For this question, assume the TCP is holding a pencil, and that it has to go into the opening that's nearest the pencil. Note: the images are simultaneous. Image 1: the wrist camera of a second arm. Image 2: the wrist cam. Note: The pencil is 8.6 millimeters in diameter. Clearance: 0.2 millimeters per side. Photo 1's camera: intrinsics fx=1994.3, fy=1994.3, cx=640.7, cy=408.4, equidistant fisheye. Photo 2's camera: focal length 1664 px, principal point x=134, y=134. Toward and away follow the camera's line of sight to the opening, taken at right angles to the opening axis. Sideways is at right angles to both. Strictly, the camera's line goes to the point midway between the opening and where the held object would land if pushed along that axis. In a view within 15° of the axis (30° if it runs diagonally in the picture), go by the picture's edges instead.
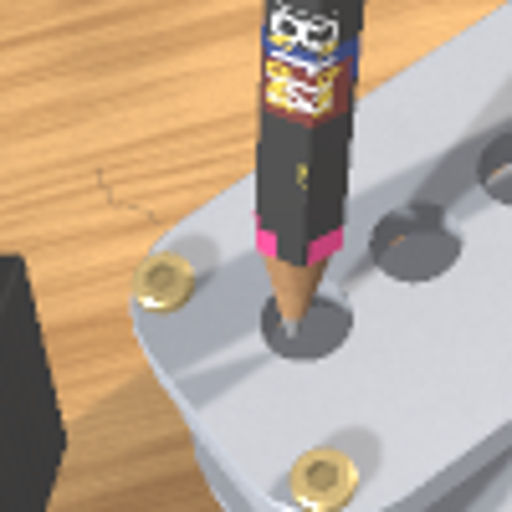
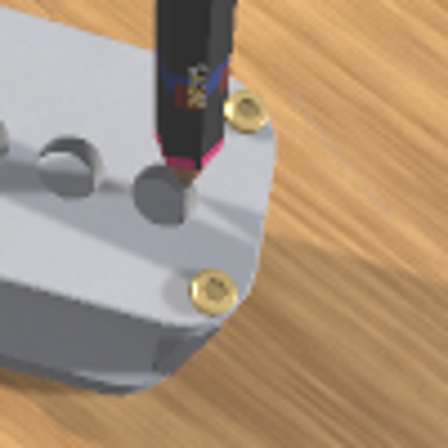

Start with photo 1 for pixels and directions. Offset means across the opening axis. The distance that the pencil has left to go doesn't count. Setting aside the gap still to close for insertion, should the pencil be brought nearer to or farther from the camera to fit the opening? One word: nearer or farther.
farther
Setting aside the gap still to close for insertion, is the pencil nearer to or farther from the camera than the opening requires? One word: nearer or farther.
nearer
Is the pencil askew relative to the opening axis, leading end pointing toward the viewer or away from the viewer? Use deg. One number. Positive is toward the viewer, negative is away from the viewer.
7
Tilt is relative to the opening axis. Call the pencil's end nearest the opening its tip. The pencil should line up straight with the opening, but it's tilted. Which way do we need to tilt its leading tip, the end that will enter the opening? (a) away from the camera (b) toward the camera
a
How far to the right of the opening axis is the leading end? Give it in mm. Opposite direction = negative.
-1.7
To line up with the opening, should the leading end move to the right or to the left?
right
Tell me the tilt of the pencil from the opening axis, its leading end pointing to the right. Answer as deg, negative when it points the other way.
-13
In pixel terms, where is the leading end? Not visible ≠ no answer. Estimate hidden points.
x=292, y=334
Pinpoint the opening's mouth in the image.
x=306, y=319
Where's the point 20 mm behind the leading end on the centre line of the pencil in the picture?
x=300, y=188
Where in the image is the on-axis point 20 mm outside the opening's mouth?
x=271, y=208
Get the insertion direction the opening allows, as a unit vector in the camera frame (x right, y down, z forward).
[0.00, 0.43, 0.90]
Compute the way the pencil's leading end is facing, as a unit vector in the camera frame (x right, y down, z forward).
[-0.17, 0.59, 0.79]
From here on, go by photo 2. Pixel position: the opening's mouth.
x=165, y=194
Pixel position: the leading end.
x=186, y=186
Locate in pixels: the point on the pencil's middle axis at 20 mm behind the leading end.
x=189, y=122
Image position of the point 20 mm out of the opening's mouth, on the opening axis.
x=209, y=135
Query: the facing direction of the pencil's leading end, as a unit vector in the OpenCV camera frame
[0.01, 0.41, 0.91]
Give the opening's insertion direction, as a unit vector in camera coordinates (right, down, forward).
[-0.25, 0.39, 0.89]
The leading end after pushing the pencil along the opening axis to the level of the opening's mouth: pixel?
x=183, y=190
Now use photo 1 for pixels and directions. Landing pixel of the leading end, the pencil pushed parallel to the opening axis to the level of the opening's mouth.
x=294, y=342
